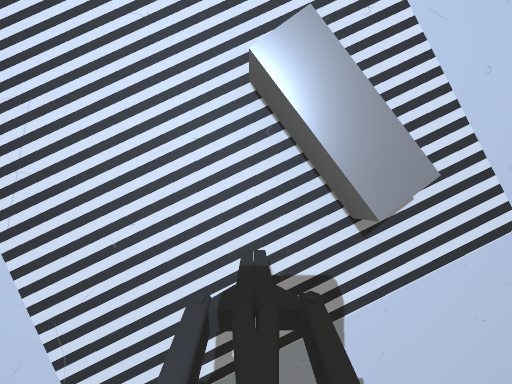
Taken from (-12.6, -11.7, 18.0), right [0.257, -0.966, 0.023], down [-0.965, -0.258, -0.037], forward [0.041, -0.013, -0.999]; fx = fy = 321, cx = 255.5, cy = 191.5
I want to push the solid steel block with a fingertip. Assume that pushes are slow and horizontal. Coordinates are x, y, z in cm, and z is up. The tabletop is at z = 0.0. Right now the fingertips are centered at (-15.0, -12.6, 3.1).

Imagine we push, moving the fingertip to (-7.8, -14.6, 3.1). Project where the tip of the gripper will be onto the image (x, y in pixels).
(334, 120)

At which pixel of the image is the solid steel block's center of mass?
(333, 122)

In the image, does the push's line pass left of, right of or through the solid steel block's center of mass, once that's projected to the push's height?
Through it

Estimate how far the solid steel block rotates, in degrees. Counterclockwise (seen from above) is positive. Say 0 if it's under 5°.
0
